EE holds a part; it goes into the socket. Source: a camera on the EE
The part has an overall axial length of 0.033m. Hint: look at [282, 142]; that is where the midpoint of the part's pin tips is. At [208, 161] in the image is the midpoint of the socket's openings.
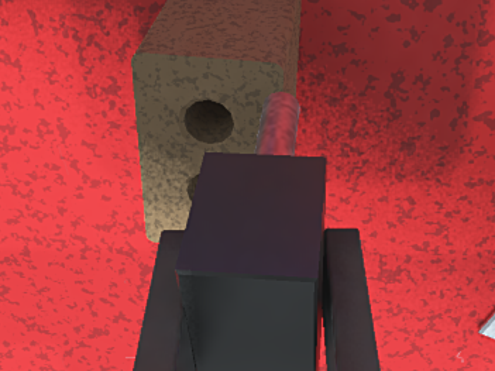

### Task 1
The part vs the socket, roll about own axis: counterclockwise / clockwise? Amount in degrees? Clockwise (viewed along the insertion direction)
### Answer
counterclockwise, 3 degrees
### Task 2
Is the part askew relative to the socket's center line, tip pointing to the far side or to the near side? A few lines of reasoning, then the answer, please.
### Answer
Tip at [282, 142]
30 mm back along its center line: [256, 329]
If it were straight, that would be at [254, 298]
The difference has a component of 32.5 px to the far side
At about 6.96 px/mm, that's 32.5 / 6.96 = 4.7 mm
Its tail end leans asin(4.7 / 30) = 9° that way, so its tip points to the near side
So: near side
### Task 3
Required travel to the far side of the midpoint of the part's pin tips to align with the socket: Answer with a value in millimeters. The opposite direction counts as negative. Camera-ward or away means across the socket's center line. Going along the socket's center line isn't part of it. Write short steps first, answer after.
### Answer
Tip at [282, 142], socket at [208, 161]
Gap along the axis ≈ 2.7 mm
Pushed straight in, it lands at [284, 131]
Its miss has a component of 47.5 px to the near side
Scale that way ≈ 5.99 px/mm
Offset = 47.5 / 5.99 = 7.9 mm
So: 7.9
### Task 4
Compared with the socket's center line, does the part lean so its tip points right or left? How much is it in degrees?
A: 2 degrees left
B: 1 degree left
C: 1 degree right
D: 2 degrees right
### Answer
A
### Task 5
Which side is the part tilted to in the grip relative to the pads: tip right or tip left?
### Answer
right
